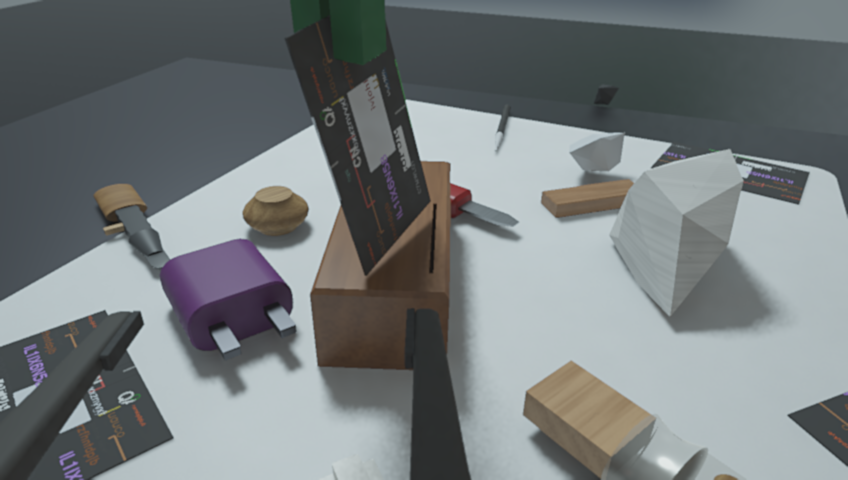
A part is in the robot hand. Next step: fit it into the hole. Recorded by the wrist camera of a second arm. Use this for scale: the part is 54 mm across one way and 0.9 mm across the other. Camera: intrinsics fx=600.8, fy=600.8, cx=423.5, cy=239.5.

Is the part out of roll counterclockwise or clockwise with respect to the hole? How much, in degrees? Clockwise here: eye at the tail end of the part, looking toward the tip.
24 degrees clockwise

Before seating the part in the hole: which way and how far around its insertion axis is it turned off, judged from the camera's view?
clockwise 24°

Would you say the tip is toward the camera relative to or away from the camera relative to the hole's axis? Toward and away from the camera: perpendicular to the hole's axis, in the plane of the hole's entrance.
toward

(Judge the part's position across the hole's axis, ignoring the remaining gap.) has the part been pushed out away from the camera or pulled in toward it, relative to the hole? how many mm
pulled in toward the camera, 6.5 mm

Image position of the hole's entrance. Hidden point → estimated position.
(433, 235)

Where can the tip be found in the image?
(400, 236)

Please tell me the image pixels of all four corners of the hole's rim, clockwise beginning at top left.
(433, 204), (437, 204), (433, 272), (428, 272)

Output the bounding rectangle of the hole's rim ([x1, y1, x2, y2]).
[428, 204, 437, 272]

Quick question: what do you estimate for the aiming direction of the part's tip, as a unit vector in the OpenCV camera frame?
[0.22, 0.83, 0.50]

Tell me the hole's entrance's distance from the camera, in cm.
24.4 cm

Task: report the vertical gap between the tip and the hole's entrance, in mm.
3.4

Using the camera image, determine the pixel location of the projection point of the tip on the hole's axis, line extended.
(433, 227)

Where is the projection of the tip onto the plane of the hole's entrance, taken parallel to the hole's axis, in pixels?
(400, 243)
